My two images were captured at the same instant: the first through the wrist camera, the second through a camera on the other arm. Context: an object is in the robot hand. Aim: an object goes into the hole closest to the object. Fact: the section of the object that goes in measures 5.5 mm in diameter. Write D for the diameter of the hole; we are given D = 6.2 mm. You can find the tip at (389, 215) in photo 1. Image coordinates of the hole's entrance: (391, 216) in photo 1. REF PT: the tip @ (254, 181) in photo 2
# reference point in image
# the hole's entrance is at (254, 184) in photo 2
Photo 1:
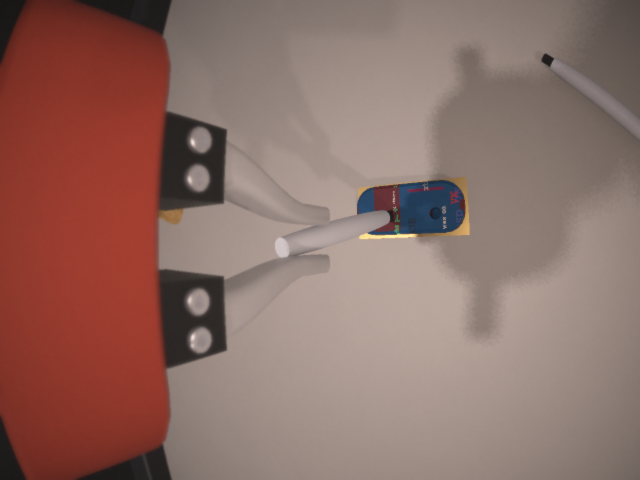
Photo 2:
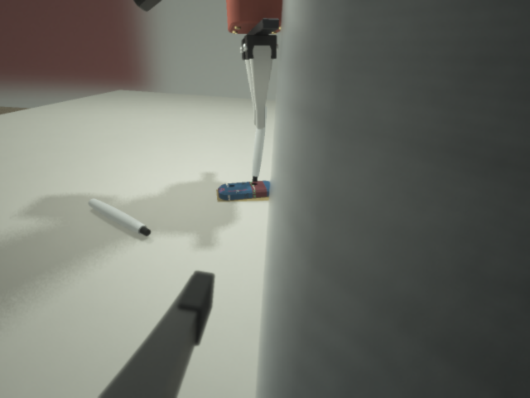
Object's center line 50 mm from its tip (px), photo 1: (328, 234)
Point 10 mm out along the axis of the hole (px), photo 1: (384, 214)
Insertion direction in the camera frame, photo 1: [0.54, 0.00, 0.84]
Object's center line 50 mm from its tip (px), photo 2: (260, 132)
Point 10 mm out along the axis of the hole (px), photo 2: (254, 175)
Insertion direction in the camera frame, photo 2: [0.00, 0.90, 0.45]
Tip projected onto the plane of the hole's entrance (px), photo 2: (254, 184)
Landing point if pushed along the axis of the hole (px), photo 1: (391, 216)

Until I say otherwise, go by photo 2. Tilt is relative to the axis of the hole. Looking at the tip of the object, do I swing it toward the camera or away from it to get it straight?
Away

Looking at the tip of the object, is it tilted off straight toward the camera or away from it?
Toward

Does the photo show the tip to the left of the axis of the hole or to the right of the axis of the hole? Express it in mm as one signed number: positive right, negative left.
0.0

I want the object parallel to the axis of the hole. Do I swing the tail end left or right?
Left

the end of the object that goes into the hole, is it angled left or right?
left
